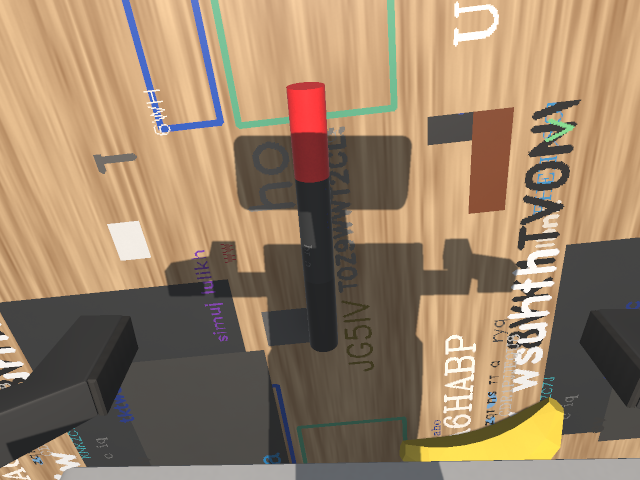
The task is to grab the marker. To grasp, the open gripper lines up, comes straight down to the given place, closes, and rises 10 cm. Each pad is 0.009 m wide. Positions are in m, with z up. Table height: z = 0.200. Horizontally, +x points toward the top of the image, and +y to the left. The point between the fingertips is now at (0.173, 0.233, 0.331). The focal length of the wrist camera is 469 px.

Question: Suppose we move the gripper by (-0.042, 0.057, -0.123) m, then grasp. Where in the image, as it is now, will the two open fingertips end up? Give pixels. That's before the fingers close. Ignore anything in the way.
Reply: (117, 234) and (318, 232)

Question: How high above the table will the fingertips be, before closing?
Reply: 0.008 m

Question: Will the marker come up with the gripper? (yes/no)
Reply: no

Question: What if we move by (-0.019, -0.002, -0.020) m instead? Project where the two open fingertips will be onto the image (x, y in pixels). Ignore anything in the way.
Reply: (178, 338) and (533, 334)
